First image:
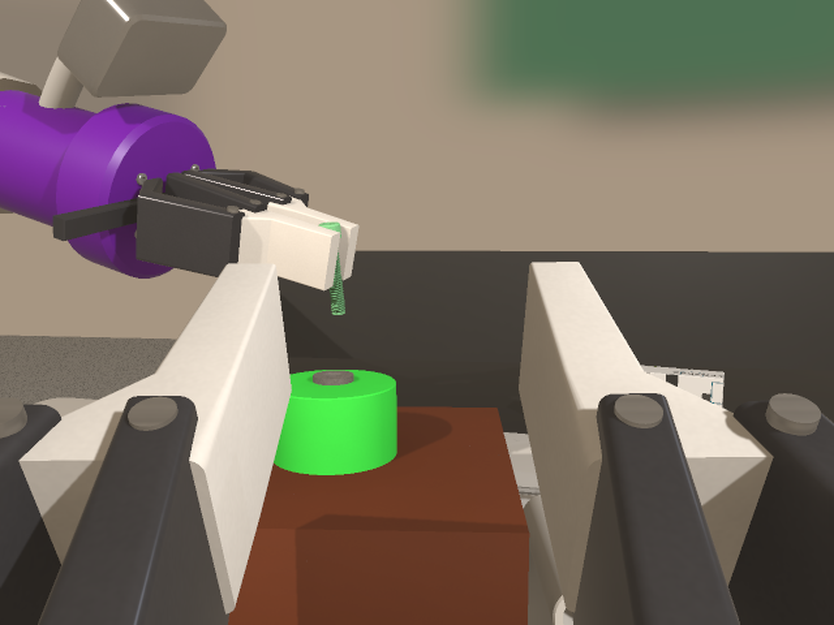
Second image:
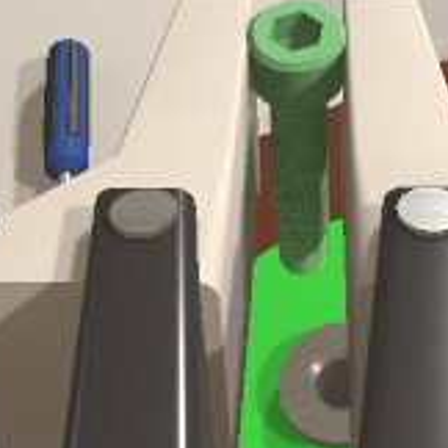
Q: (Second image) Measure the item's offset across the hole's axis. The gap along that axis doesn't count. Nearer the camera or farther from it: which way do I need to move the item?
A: Nearer the camera.
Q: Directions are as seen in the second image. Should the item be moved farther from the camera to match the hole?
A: No
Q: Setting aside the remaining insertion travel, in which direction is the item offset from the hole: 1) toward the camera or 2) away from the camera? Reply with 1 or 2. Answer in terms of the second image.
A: 2
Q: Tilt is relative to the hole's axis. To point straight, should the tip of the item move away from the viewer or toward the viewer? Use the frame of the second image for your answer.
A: toward
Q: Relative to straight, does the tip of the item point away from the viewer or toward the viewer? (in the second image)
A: away
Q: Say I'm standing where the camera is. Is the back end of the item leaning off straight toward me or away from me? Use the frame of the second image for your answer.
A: Toward
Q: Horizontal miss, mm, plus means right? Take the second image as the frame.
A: 1 mm
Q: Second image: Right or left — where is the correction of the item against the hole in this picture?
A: Left
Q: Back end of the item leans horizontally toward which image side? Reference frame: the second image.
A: Right
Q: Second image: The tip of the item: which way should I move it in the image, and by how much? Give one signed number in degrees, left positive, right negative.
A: -10°
